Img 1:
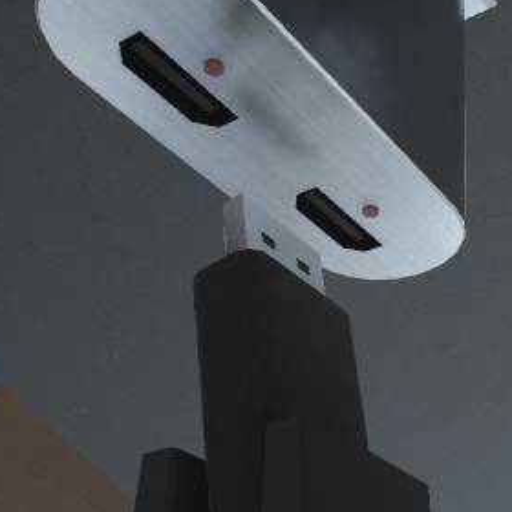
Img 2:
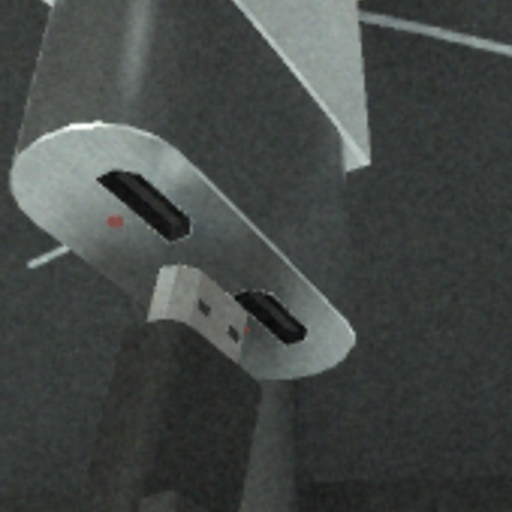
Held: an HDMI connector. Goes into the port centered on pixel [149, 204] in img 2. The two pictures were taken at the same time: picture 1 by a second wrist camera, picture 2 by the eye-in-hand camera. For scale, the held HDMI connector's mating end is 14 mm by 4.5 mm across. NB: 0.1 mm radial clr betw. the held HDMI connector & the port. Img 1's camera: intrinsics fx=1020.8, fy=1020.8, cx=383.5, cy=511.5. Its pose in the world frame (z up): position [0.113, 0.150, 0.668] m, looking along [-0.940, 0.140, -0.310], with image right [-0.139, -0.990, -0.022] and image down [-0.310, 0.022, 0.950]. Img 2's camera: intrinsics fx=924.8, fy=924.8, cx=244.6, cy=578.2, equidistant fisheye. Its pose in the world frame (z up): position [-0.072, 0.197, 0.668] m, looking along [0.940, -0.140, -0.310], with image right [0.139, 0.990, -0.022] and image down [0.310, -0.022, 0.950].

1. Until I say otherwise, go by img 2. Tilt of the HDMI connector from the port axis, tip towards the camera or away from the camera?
towards

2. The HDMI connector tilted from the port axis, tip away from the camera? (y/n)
no

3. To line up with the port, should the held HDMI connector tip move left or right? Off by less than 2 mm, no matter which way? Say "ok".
left

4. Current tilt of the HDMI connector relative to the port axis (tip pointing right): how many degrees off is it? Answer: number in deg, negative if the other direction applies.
+8

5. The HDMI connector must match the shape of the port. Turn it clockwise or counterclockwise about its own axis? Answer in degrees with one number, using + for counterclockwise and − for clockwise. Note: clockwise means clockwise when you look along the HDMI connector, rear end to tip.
0

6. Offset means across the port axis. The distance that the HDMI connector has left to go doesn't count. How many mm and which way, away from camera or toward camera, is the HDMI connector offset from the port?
7.6 mm away from the camera.

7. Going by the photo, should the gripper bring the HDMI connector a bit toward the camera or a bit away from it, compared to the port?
A bit toward the camera, 7.6 mm.
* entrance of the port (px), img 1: (335, 222)
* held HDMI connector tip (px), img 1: (266, 232)
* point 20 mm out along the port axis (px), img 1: (329, 371)
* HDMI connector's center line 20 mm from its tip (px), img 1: (284, 385)
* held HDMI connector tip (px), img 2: (210, 293)
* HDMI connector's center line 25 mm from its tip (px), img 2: (167, 487)
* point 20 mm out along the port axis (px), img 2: (135, 347)
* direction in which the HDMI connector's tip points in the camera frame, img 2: [0.18, -0.96, 0.22]
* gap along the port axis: 7.0 mm
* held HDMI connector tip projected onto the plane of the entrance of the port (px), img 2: (213, 248)
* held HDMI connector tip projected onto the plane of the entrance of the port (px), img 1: (270, 179)

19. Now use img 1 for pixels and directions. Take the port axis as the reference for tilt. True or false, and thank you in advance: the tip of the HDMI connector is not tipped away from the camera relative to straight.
False

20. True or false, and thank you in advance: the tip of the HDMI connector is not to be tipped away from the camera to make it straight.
True
